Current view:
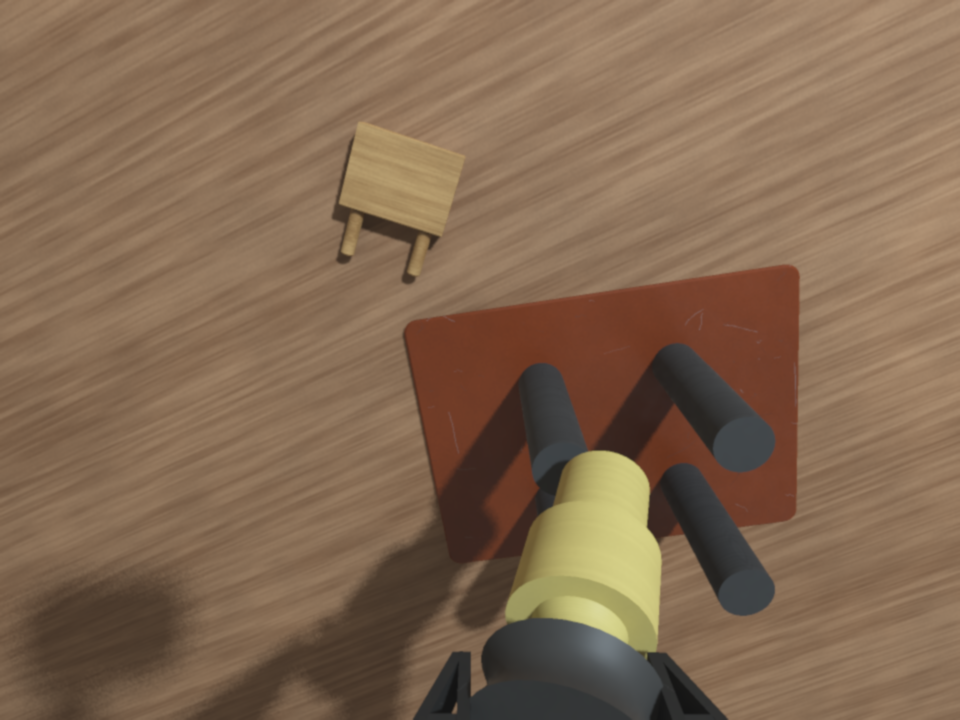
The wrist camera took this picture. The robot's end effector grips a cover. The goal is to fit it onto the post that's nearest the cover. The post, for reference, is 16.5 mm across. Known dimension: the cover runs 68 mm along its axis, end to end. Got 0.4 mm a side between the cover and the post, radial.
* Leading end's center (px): [604, 485]

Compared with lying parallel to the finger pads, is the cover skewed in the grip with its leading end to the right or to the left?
Right

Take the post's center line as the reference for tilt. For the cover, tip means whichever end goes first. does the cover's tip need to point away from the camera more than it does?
yes

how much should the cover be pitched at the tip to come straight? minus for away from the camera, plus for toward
-5°

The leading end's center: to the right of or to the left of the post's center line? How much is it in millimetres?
Right, 9 mm
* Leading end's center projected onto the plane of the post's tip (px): [598, 468]
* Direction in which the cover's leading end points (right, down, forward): [0.28, -0.47, 0.83]
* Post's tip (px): [562, 469]
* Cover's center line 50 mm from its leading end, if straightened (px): [655, 627]

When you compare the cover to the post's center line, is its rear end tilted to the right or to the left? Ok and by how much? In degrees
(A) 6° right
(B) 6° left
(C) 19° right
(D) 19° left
D
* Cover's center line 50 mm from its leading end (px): [574, 652]
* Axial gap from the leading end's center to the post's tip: 9 mm
